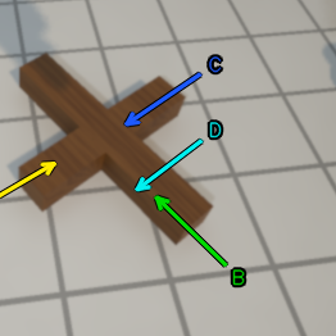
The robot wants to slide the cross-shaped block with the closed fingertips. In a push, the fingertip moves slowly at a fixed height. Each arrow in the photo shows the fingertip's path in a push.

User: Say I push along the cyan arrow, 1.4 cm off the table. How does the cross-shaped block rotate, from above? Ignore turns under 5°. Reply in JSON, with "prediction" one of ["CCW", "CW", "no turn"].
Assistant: {"prediction": "CW"}

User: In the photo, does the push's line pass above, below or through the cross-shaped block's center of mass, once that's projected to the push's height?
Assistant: Below it

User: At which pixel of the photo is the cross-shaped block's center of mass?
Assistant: (104, 139)
